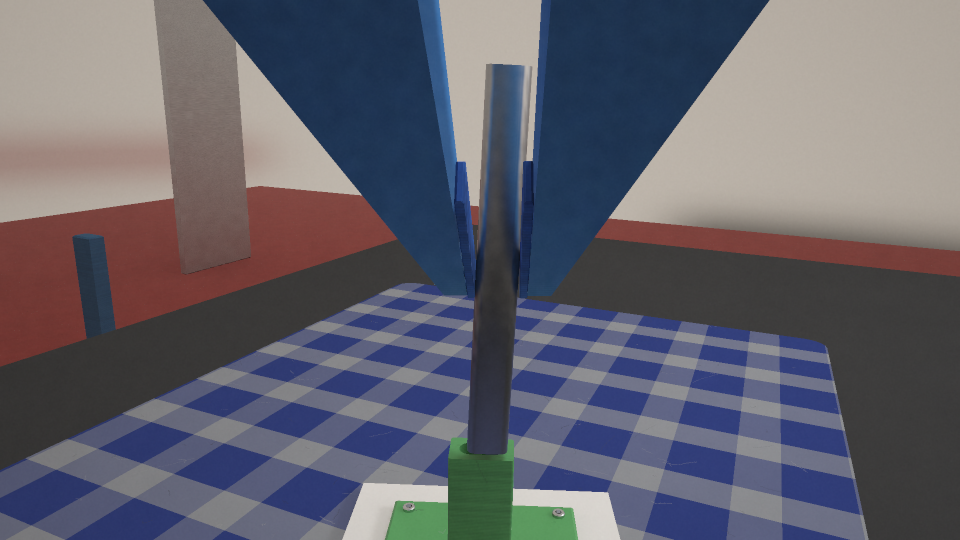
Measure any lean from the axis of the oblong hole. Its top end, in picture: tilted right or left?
right

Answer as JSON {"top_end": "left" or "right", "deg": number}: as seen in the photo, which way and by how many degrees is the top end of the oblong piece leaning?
{"top_end": "right", "deg": 2}

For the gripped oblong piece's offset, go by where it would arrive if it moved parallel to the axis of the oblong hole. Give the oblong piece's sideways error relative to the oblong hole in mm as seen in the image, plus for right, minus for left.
+1.3 mm

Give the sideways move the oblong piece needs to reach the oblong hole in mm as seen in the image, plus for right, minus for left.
-1.3 mm

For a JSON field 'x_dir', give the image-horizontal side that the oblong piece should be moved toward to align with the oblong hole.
left

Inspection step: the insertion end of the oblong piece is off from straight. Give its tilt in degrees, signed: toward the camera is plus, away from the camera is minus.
2°

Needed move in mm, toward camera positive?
-4.0 mm

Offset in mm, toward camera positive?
4.0 mm

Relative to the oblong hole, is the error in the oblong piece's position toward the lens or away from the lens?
Toward the lens
